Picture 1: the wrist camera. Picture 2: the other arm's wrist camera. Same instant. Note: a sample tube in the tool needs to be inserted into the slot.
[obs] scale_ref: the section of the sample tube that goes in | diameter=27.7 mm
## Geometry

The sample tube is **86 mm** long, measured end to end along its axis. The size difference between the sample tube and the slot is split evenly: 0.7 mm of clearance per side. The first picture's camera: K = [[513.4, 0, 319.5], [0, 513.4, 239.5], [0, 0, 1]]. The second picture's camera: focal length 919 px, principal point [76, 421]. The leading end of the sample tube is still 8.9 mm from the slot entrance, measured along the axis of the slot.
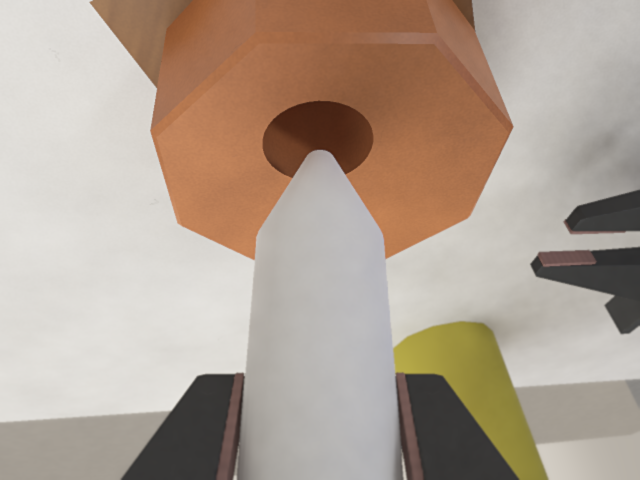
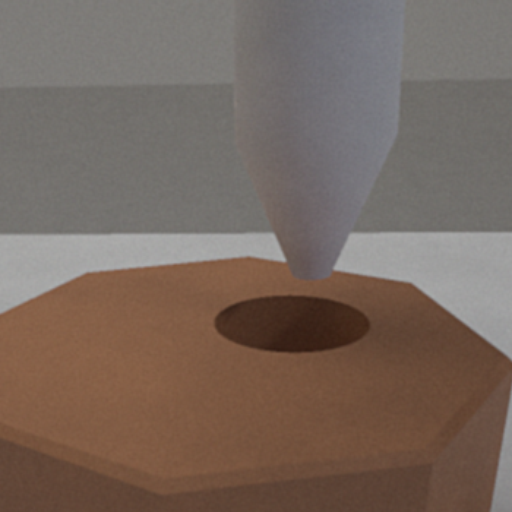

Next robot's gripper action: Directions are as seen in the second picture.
Swing the sample tube's back end 3.7 degrees to the near side, pivoting on its tip. Shift the sample tube 3.3 mm left and 1.5 mm to the near side. Then push it straight in.
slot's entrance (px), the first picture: [318, 144]
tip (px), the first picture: [320, 159]
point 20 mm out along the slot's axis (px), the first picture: [323, 204]
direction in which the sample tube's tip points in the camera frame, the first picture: [0.00, -0.83, 0.56]
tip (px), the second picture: [311, 274]
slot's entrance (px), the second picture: [290, 322]
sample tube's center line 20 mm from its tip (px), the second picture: [313, 165]
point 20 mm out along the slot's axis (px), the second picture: [295, 218]
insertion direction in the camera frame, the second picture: [0.07, 0.88, 0.47]
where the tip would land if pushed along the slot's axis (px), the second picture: [308, 319]
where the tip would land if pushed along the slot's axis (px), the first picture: [317, 134]
